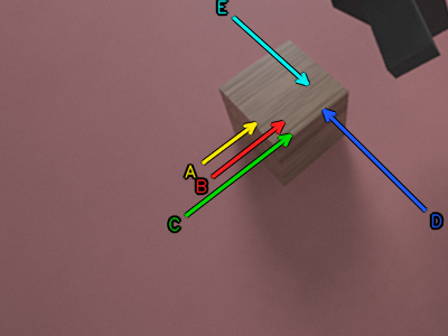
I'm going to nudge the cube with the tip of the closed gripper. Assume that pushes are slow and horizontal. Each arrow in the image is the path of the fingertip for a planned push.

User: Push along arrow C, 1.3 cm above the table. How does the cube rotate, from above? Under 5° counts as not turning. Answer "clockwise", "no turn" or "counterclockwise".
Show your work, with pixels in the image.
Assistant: The push goes from (186, 215) to (289, 135).
In the image, it goes mostly right.
The center of mass is at (286, 113). Projected to the push's height, it's at (287, 117).
The push's line passes below the center of mass.
Pushing right, below the center of mass, turns it counterclockwise.
Answer: counterclockwise
